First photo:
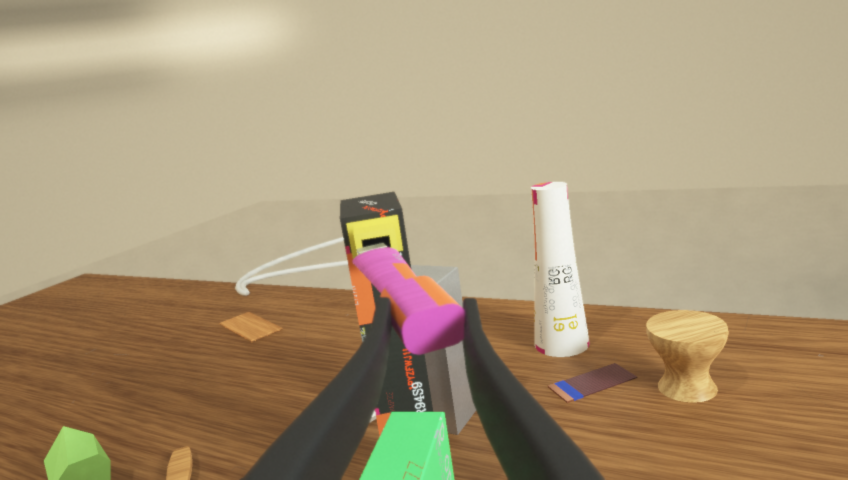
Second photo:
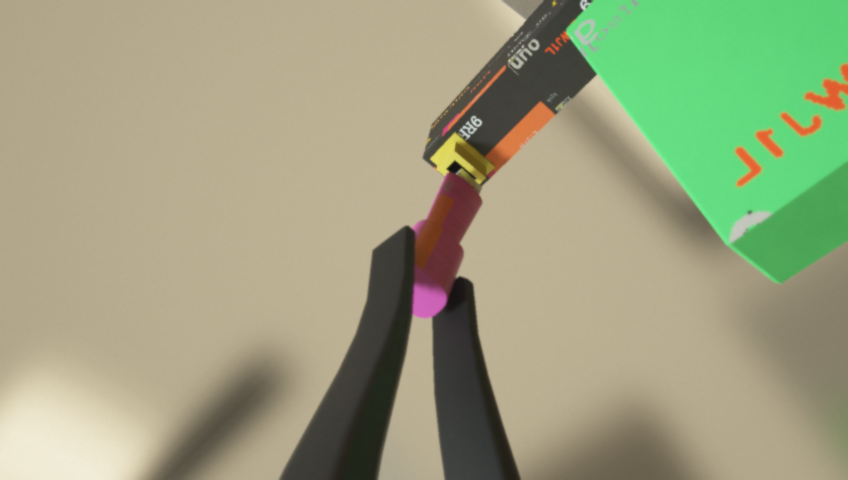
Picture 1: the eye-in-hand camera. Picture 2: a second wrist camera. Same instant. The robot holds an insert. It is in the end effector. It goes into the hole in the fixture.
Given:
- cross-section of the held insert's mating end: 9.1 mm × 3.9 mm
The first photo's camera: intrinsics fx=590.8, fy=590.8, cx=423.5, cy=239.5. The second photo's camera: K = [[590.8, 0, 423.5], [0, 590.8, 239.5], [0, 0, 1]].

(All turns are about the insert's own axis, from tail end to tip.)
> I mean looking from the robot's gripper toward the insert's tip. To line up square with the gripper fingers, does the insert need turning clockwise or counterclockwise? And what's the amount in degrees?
10 degrees clockwise
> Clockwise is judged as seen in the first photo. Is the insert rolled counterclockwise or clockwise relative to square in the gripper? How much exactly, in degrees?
10 degrees counterclockwise
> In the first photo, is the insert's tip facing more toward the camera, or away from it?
away
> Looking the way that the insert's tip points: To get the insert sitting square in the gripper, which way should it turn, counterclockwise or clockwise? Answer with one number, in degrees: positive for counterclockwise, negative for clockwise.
-10
